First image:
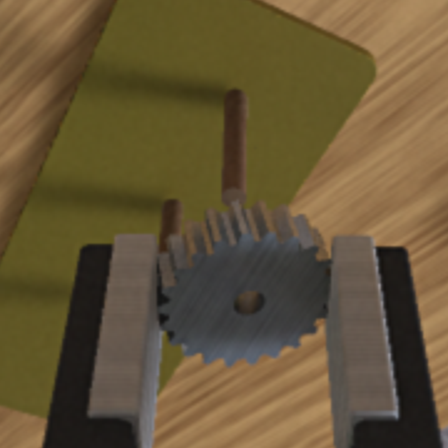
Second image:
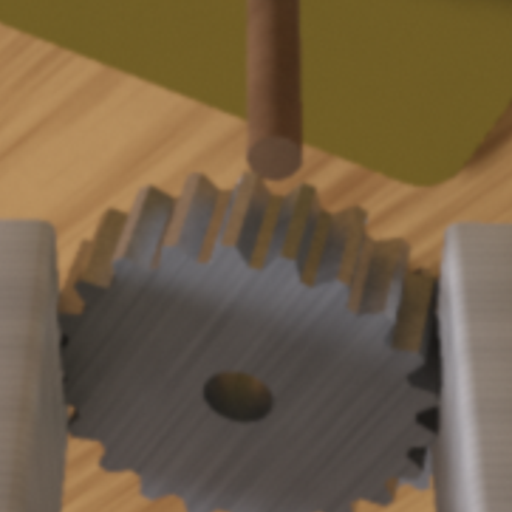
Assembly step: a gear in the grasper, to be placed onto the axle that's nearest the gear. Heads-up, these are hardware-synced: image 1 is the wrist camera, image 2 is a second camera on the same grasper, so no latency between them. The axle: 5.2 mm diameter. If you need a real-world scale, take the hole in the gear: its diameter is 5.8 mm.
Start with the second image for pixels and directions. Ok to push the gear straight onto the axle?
Not yet. Swing the gear's tail end 12° right, pivoting on its leading end. Move the gear 1 mm right. Then guide it straight on.
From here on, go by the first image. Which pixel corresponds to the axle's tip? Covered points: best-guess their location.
(233, 198)
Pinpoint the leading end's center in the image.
(239, 270)
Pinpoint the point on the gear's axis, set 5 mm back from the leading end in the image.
(245, 288)
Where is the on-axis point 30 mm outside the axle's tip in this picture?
(231, 304)
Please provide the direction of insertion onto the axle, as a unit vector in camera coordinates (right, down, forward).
[-0.01, -0.68, 0.73]
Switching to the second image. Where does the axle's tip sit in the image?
(274, 159)
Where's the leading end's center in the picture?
(260, 322)
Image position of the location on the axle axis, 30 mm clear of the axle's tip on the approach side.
(276, 393)
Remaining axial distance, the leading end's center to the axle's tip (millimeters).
21 mm
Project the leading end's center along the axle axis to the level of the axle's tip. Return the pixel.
(260, 161)
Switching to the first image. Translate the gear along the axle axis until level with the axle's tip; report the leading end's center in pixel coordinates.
(240, 197)
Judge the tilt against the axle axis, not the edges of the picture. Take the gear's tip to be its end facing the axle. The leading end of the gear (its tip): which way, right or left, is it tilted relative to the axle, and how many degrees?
Left, 12°
